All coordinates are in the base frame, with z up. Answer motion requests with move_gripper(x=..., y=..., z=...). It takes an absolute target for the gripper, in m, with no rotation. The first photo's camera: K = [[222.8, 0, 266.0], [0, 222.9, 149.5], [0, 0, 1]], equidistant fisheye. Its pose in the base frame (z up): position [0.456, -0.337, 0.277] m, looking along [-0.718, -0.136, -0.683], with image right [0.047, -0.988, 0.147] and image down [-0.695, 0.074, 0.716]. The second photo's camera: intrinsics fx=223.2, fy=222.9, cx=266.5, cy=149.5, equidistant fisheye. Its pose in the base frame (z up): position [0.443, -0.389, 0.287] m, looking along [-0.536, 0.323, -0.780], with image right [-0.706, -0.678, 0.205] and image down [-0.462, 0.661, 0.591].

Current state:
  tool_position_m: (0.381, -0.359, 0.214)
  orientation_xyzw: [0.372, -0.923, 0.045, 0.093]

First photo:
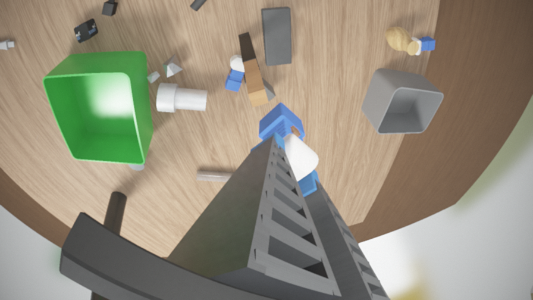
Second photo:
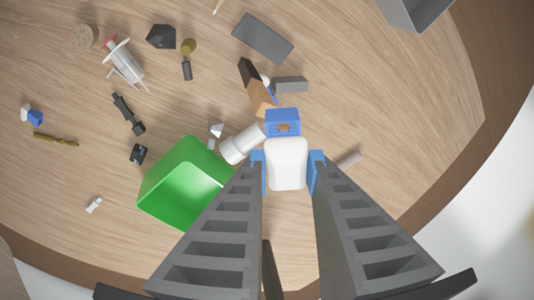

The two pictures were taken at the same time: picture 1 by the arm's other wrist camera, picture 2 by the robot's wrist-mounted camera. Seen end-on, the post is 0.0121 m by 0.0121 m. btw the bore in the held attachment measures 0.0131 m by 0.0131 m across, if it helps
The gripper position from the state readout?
(0.381, -0.359, 0.214)
